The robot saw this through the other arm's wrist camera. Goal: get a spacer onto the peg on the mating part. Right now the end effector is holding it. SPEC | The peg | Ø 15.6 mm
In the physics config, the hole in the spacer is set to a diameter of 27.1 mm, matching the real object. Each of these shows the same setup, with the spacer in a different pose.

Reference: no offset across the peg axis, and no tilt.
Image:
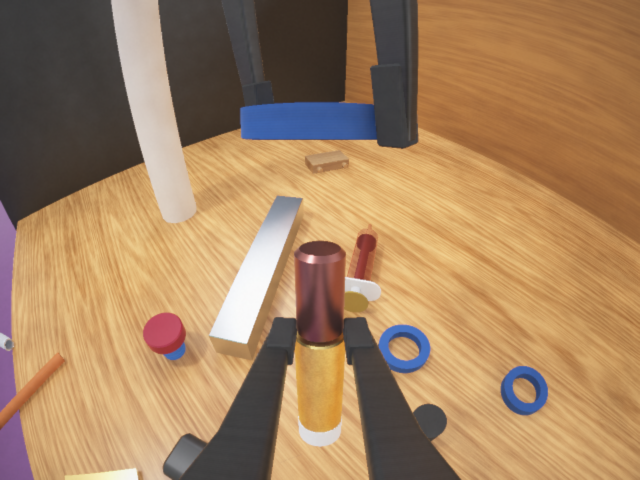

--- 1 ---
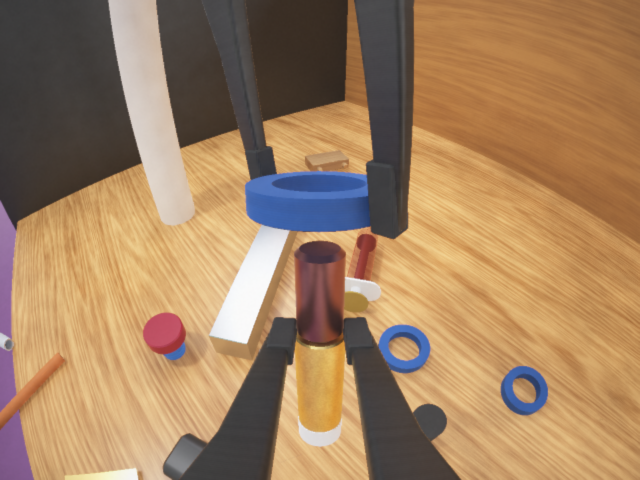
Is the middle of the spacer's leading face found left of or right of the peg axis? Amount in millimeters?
0 mm
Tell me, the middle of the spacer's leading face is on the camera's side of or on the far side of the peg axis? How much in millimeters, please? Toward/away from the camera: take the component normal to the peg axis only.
3 mm to the far side
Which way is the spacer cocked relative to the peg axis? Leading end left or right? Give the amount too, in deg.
0°
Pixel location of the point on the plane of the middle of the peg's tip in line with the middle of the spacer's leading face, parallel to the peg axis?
(319,244)

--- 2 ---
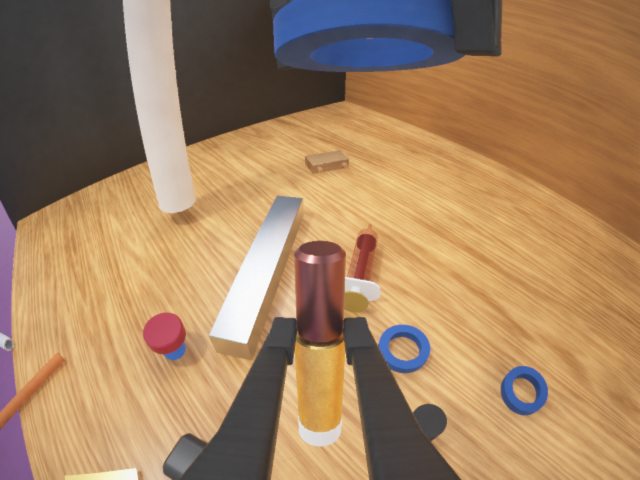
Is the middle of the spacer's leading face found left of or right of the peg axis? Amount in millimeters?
12 mm right
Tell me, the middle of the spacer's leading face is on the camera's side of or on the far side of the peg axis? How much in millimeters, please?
16 mm to the camera's side
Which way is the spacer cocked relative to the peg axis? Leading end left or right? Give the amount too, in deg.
3° right
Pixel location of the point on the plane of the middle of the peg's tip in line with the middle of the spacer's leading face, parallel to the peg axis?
(365,272)

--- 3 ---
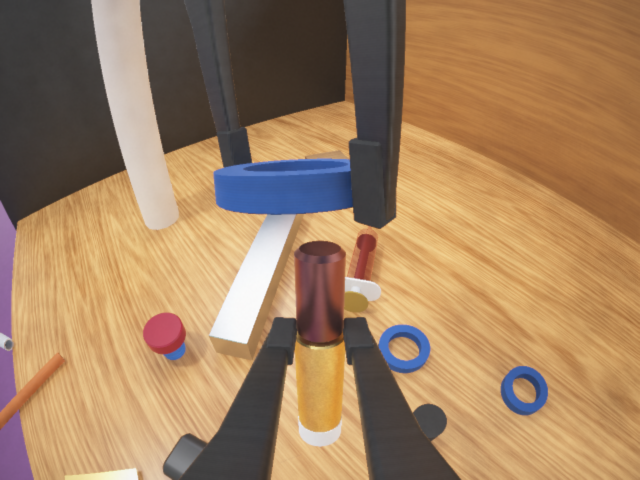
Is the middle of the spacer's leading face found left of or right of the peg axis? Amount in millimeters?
6 mm left
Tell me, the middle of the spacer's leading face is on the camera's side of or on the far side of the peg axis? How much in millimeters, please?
6 mm to the camera's side
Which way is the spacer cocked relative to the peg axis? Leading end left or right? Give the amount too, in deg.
2° right
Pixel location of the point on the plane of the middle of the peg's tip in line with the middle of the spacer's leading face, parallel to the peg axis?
(298,256)

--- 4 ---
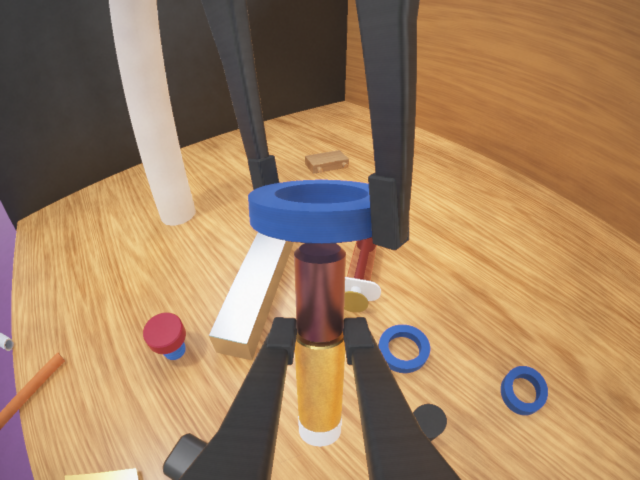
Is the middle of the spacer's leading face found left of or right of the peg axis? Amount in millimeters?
0 mm
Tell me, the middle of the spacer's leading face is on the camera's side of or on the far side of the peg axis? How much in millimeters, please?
3 mm to the far side
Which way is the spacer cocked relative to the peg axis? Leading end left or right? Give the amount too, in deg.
0°
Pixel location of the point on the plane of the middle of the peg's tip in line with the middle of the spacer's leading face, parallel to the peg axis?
(321,244)

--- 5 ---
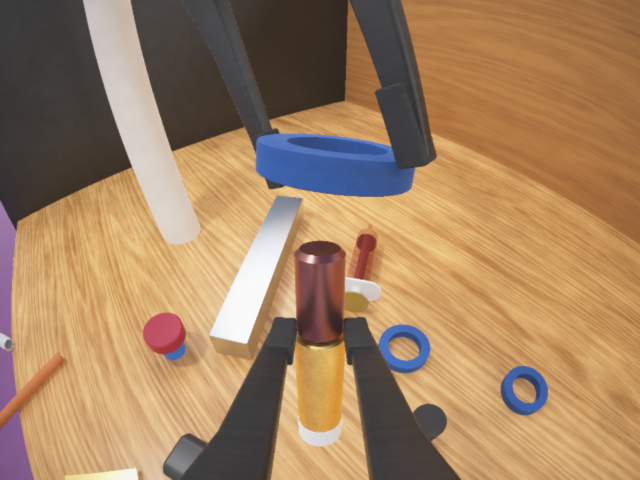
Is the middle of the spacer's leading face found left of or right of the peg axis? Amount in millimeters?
4 mm right
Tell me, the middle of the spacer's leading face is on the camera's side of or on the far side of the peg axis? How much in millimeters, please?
2 mm to the camera's side
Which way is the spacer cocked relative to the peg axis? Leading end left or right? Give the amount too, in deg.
6° left
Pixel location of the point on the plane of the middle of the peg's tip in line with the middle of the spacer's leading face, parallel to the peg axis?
(333,250)
